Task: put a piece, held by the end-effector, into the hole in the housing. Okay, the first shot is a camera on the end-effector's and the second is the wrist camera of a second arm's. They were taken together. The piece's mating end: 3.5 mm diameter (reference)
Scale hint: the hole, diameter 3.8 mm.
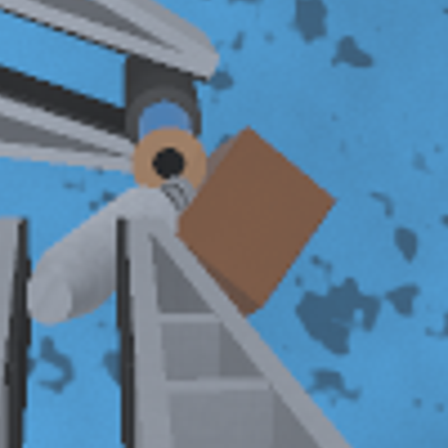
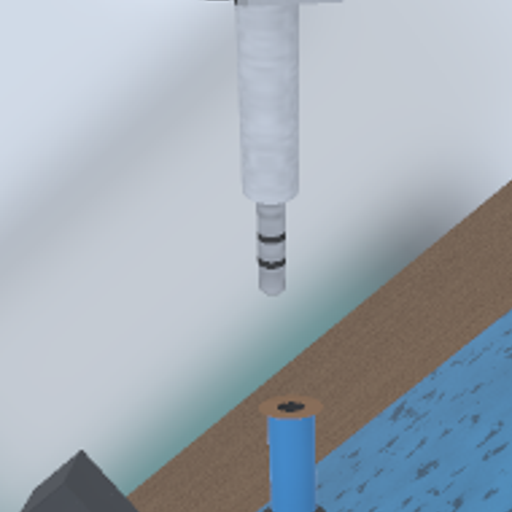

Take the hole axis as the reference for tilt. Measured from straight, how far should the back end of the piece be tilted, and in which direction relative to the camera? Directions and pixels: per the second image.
17.9°, away from the camera
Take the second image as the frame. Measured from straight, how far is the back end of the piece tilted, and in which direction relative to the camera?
17.9°, toward the camera
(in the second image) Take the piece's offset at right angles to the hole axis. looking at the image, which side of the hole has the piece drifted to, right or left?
left
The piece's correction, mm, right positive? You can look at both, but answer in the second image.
2.0 mm
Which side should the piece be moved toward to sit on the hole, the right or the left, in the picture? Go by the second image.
right
